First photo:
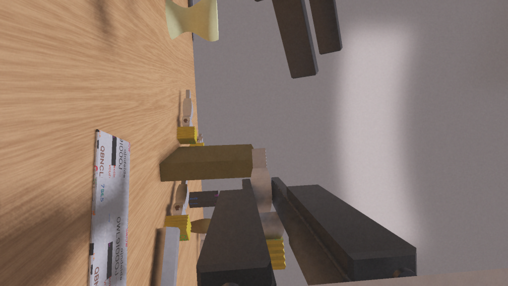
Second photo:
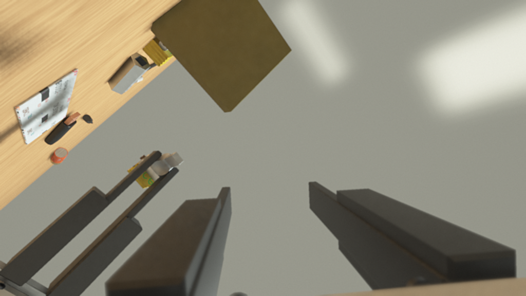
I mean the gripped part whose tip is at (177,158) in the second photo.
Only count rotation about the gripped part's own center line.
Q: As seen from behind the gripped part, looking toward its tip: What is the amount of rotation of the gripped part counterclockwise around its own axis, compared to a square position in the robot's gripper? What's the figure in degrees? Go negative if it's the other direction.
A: 7
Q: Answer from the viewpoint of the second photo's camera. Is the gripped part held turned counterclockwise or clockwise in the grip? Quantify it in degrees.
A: clockwise, 7°
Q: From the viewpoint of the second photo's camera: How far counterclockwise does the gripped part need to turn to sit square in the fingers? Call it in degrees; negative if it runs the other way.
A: 7
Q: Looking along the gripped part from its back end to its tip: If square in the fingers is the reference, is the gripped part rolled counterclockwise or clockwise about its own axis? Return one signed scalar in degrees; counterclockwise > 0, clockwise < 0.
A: 7
